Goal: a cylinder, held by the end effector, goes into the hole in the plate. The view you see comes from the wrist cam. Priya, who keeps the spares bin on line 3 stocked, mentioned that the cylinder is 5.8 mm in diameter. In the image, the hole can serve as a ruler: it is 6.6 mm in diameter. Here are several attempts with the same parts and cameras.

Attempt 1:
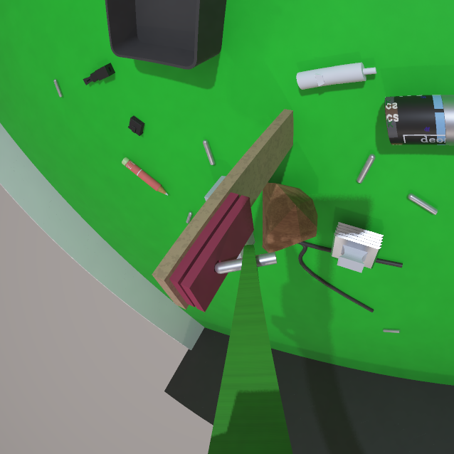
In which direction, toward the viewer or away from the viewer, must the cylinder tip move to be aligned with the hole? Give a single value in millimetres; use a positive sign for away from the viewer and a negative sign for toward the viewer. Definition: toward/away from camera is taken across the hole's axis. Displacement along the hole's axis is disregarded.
3
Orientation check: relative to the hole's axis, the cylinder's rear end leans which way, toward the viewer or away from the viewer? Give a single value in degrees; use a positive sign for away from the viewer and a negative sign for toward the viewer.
6
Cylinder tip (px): (215, 269)
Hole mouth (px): (217, 266)
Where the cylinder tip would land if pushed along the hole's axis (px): (214, 268)
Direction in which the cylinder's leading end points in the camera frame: [-0.97, 0.19, 0.13]

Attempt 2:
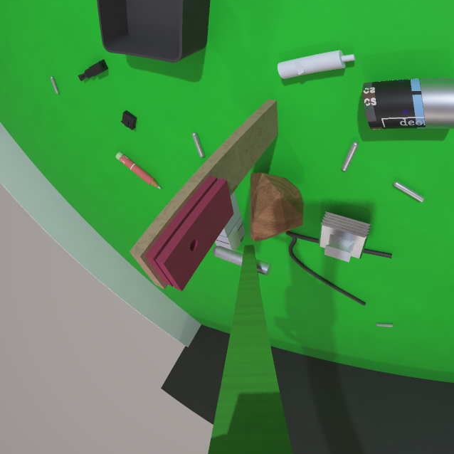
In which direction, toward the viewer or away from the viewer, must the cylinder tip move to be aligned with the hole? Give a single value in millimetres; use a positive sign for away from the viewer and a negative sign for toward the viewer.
-2
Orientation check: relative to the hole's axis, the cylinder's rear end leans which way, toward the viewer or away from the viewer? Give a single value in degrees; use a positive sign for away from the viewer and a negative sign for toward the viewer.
0
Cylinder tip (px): (213, 249)
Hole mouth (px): (193, 245)
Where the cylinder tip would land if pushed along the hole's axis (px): (196, 243)
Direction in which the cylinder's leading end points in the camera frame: [-0.90, -0.32, 0.31]

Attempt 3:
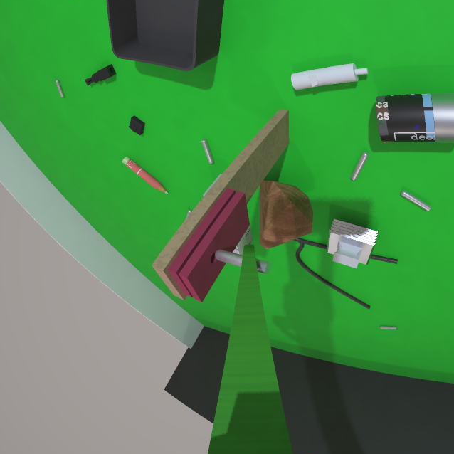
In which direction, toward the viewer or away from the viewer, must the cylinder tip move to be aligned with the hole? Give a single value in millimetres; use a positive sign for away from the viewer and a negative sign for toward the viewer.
3
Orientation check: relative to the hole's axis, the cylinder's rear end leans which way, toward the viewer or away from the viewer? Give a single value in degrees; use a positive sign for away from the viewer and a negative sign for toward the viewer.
-10
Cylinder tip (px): (216, 253)
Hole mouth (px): (214, 257)
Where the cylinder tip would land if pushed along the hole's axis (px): (213, 253)
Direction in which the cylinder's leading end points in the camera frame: [-0.86, -0.21, 0.46]

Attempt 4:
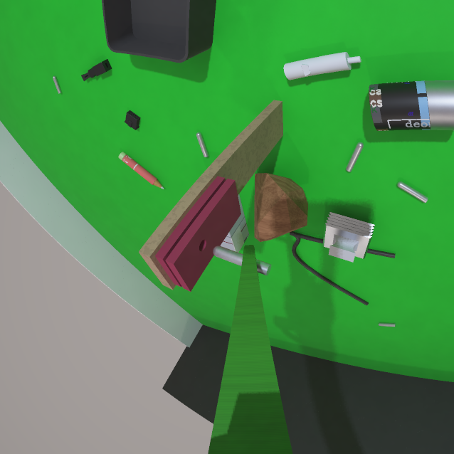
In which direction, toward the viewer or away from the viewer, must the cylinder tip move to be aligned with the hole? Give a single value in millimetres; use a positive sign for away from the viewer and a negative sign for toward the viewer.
0
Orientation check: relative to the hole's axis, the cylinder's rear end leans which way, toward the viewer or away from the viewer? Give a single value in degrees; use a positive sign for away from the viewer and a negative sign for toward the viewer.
0
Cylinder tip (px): (213, 249)
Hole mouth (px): (202, 245)
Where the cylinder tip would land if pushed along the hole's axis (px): (202, 245)
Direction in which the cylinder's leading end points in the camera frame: [-0.90, -0.32, 0.31]

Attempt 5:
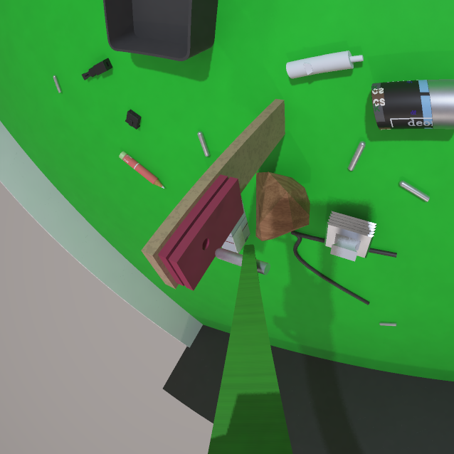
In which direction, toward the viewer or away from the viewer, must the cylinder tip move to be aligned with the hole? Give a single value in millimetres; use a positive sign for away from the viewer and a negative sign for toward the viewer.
-4
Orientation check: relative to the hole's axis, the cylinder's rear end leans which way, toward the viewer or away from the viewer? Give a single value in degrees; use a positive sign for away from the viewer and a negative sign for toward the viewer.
-10
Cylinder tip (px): (216, 252)
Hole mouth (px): (205, 244)
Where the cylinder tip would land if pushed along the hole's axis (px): (207, 248)
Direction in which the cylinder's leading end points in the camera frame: [-0.85, -0.26, 0.46]

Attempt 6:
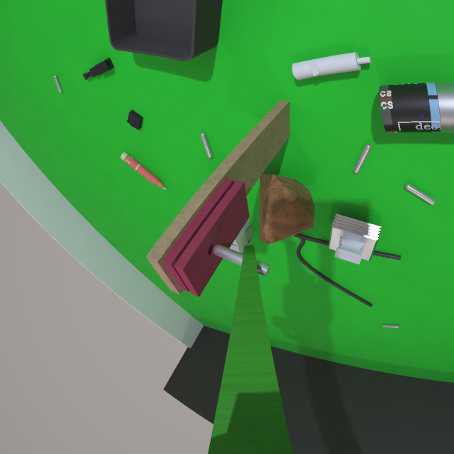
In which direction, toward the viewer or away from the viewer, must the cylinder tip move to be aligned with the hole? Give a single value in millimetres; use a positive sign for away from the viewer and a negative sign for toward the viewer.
-1
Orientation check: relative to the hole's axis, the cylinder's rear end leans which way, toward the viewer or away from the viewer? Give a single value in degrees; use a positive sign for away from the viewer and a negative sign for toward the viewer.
1
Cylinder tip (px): (214, 248)
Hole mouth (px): (211, 249)
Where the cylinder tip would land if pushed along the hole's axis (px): (213, 248)
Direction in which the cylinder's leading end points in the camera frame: [-0.89, -0.35, 0.30]

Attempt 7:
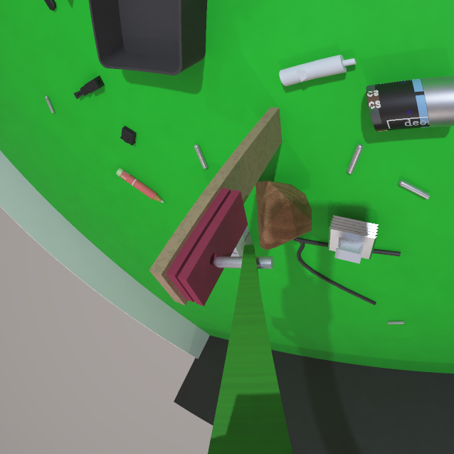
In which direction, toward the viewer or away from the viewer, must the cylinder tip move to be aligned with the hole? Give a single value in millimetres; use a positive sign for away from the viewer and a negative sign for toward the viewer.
1
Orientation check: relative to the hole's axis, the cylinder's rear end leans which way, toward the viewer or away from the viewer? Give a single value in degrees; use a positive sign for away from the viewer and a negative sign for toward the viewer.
-3
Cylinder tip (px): (214, 262)
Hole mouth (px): (213, 259)
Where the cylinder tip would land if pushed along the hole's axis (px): (212, 261)
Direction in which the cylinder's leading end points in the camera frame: [-0.94, 0.00, 0.33]

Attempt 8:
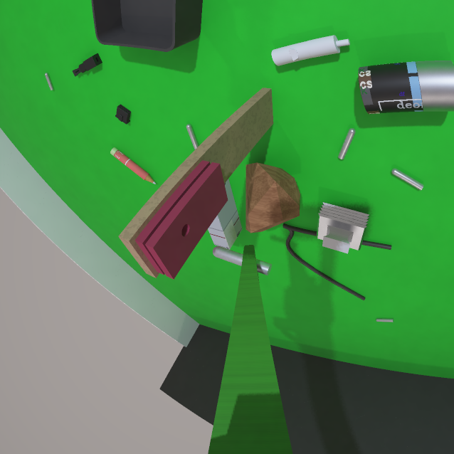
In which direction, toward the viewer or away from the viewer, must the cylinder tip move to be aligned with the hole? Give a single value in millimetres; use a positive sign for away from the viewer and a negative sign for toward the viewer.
-10
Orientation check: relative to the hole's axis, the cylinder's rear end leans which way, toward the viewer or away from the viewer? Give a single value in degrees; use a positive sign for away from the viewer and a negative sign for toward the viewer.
2
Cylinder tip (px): (213, 250)
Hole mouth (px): (185, 230)
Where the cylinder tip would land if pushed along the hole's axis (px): (191, 242)
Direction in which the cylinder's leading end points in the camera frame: [-0.91, -0.31, 0.27]
